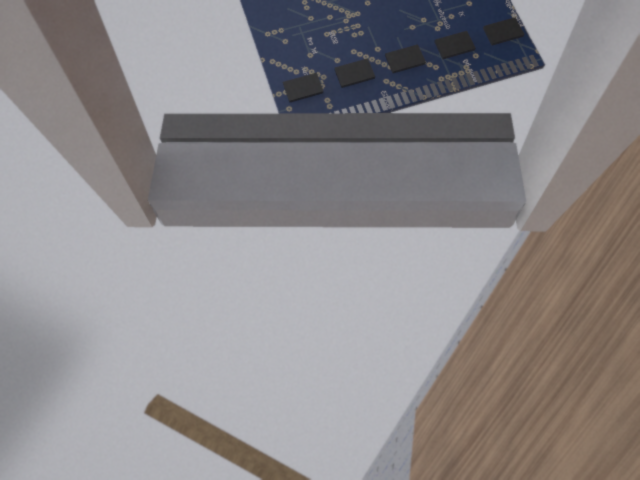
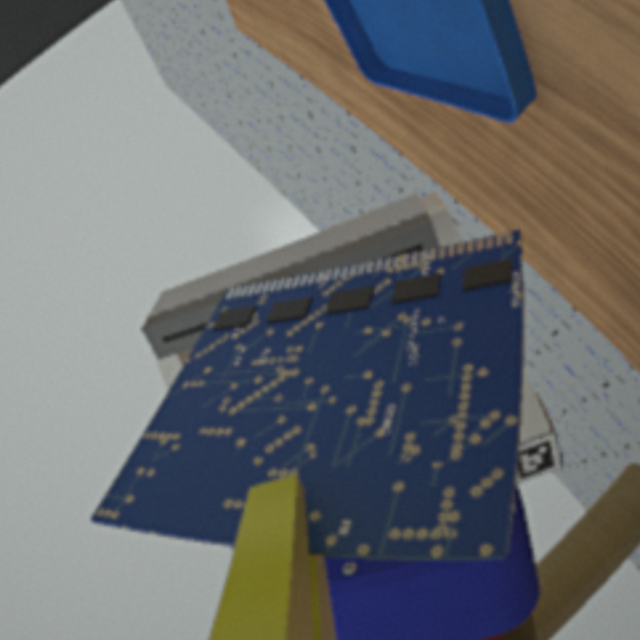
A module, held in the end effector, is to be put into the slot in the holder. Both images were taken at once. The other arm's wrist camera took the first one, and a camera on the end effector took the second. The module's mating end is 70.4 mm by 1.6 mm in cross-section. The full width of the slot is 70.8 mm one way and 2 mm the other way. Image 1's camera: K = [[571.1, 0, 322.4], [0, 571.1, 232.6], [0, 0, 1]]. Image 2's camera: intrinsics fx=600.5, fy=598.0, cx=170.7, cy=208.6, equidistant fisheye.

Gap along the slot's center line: 13 mm
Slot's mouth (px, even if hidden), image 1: [336, 127]
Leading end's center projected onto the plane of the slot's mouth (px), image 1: [422, 145]
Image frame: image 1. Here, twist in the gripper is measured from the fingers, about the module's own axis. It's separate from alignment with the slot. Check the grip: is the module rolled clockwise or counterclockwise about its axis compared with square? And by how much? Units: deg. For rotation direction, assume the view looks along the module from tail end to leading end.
Clockwise, 1°
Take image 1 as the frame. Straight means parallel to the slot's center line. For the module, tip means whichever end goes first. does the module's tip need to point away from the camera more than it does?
no
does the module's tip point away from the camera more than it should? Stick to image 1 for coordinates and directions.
yes
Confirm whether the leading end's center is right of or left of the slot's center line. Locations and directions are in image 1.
Right
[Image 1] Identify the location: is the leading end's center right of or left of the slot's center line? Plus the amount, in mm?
Right, 21 mm
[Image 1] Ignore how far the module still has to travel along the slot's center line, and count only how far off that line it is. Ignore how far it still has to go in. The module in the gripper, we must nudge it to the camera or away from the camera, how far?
To the camera, 9 mm.
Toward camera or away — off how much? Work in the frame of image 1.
9 mm away from the camera.
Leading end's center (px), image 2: [361, 266]
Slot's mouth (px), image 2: [286, 298]
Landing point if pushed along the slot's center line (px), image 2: [357, 243]
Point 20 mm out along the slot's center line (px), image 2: [281, 339]
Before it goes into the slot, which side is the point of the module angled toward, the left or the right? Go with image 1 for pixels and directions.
It's angled toward the right.
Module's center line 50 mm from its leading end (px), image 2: [294, 458]
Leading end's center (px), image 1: [419, 103]
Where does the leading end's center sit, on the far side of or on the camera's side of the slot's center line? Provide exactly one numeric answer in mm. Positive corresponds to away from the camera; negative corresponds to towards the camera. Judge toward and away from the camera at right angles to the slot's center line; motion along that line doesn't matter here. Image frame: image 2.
-14
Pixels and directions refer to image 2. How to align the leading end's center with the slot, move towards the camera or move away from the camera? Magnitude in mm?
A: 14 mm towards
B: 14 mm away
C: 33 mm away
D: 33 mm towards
B
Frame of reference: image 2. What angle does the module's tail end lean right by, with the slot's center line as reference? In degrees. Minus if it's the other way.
-14
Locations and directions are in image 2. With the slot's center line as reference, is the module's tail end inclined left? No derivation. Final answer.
Yes
